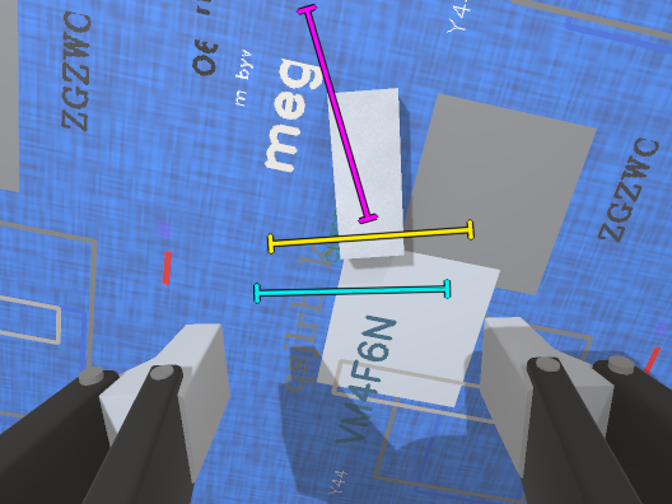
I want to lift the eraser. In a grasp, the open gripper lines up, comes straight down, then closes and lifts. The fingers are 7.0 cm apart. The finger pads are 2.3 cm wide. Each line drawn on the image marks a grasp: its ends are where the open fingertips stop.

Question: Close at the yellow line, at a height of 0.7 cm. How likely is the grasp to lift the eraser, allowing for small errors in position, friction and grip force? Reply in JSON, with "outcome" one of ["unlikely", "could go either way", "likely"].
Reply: {"outcome": "likely"}
